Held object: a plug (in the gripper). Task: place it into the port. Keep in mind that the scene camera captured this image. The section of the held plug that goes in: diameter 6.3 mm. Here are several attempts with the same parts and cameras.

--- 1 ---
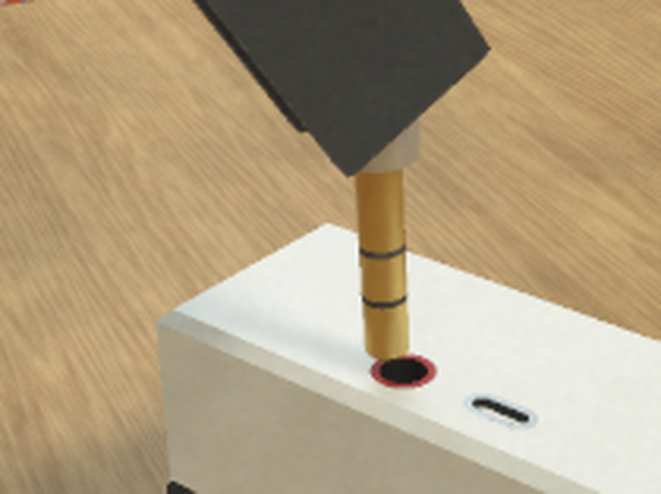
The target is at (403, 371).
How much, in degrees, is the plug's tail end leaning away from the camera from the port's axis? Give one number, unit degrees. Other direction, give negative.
-1
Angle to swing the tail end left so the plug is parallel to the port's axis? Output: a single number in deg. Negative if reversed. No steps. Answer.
-3
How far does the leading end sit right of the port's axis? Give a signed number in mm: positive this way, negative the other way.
-2.3
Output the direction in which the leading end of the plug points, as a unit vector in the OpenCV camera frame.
[0.08, 0.79, 0.61]
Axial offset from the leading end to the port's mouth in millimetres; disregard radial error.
2.9 mm

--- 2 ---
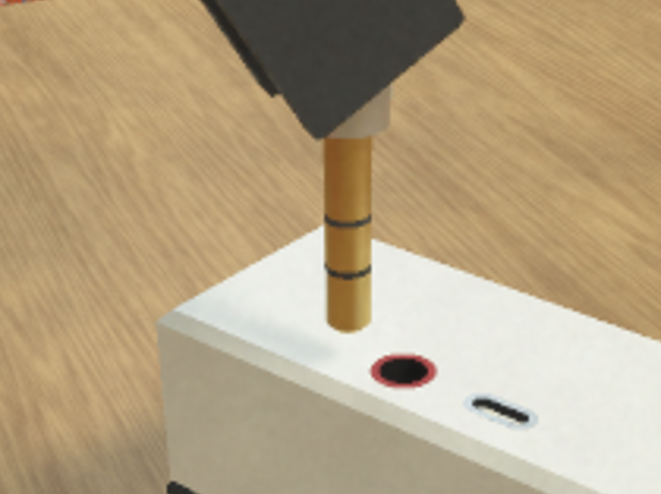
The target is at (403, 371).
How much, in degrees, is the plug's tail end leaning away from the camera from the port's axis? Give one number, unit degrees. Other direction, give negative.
0
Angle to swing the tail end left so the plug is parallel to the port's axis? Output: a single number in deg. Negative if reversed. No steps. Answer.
0
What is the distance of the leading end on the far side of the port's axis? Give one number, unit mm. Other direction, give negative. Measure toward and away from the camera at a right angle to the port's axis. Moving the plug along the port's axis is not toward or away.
1.1
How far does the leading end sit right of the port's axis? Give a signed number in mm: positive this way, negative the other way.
-7.8
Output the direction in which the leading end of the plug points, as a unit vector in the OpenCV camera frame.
[0.03, 0.79, 0.61]
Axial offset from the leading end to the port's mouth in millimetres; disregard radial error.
6.7 mm

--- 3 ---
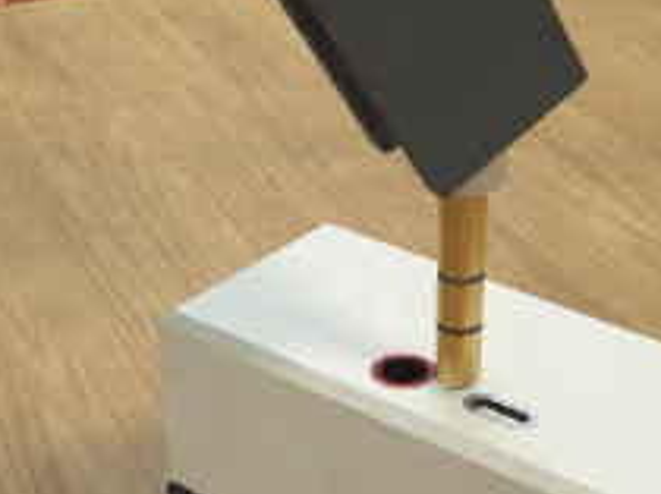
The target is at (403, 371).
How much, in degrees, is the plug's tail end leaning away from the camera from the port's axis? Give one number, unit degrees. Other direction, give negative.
2
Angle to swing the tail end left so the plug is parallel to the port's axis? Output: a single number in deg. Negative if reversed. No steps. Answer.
-1
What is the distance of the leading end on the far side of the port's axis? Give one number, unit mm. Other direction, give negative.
-3.3
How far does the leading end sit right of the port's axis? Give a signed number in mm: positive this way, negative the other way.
7.6
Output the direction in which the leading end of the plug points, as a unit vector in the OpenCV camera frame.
[0.04, 0.81, 0.58]
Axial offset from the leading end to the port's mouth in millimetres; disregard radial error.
0.5 mm

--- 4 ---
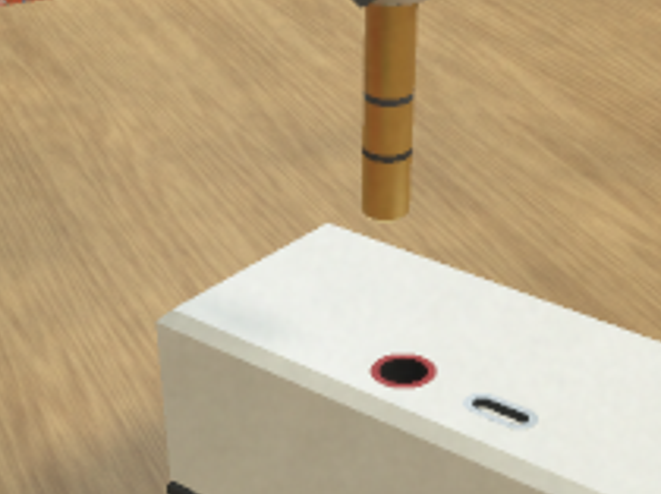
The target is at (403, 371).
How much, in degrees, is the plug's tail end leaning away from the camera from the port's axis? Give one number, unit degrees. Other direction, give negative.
-2
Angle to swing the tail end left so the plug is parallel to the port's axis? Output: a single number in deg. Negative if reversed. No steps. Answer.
1
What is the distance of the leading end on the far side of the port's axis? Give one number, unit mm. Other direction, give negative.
-1.2
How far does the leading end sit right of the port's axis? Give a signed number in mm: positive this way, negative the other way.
-2.8
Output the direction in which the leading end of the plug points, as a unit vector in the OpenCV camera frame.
[0.02, 0.77, 0.64]
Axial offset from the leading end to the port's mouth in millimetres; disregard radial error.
24.7 mm

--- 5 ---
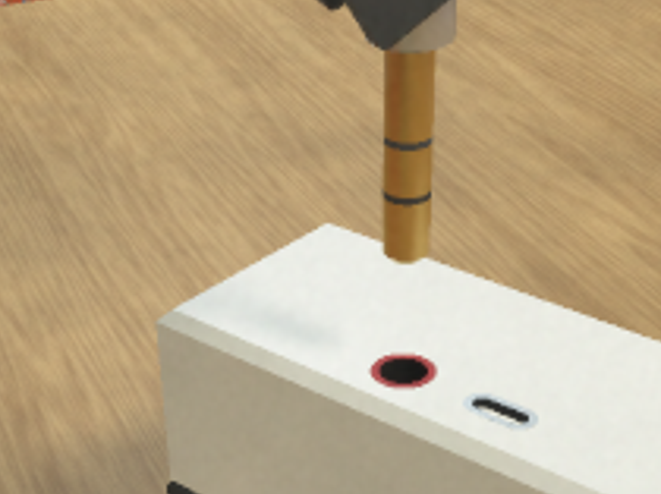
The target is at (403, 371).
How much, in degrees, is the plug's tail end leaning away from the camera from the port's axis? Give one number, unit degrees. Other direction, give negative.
0
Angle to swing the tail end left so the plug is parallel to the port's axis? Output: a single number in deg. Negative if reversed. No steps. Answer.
0
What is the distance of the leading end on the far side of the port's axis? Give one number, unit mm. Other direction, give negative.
0.0
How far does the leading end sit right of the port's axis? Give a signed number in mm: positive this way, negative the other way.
0.0
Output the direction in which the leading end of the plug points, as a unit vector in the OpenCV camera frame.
[0.03, 0.79, 0.61]
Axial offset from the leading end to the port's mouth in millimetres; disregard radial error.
18.1 mm

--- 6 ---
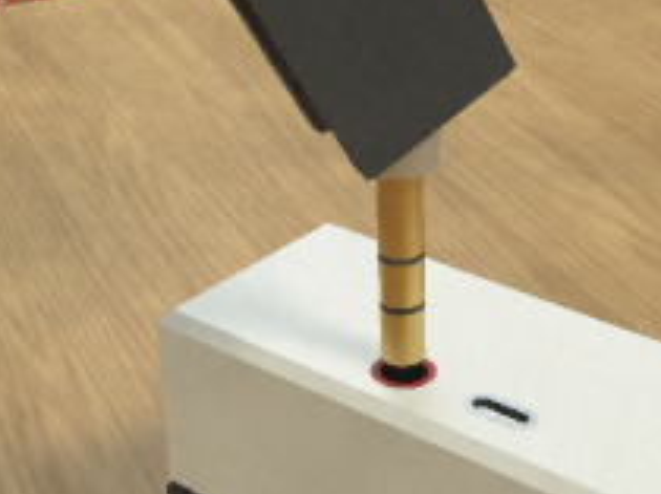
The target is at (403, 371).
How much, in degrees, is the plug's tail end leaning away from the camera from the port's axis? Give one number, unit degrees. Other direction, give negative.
0
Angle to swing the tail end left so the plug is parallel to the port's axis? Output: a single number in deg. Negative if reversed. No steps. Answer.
-2
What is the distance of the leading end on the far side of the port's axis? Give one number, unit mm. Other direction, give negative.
1.3
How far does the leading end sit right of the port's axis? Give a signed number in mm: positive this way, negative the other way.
0.0
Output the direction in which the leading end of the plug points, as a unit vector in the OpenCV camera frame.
[0.07, 0.80, 0.60]
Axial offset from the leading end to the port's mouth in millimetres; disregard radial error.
1.0 mm

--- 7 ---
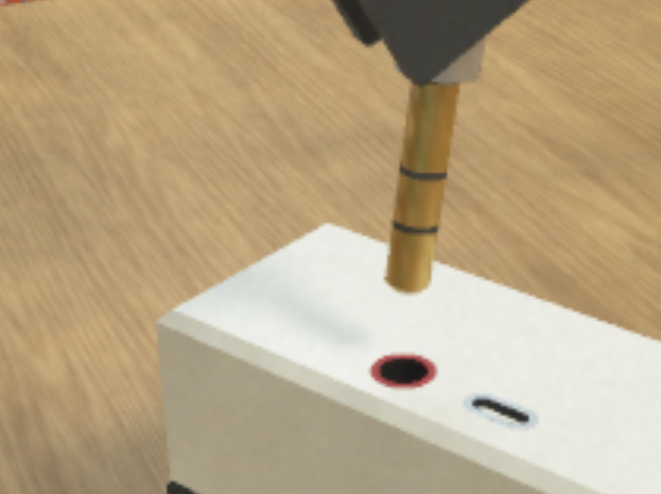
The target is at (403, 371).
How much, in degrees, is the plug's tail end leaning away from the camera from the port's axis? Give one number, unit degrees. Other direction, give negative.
7
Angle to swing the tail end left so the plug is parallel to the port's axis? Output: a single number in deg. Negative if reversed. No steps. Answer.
6
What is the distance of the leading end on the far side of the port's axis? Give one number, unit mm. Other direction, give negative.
3.0
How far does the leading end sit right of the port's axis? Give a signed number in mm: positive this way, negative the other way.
0.2
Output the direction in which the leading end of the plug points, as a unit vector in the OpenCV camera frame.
[-0.09, 0.85, 0.52]
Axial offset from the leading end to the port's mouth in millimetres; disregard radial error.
11.6 mm

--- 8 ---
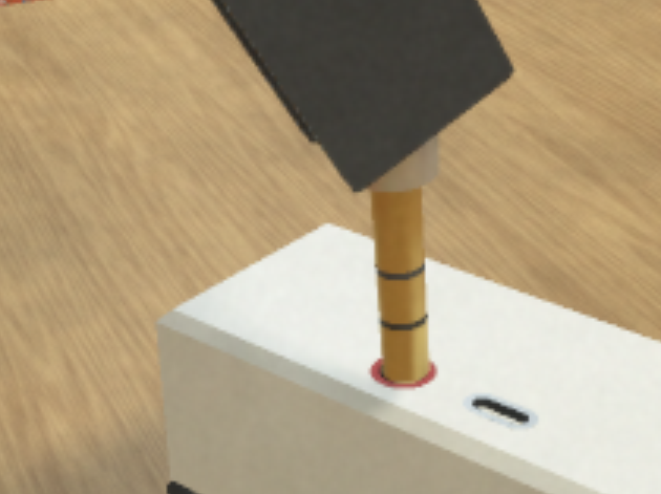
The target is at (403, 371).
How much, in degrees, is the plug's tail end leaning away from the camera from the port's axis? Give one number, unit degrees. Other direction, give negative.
-2
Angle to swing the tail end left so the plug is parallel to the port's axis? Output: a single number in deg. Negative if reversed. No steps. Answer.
-4
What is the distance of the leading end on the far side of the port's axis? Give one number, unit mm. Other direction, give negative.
-8.6
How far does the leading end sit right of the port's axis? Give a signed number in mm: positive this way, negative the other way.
0.4
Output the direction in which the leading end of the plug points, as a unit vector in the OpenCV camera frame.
[0.10, 0.78, 0.62]
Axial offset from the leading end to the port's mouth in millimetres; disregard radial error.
4.7 mm
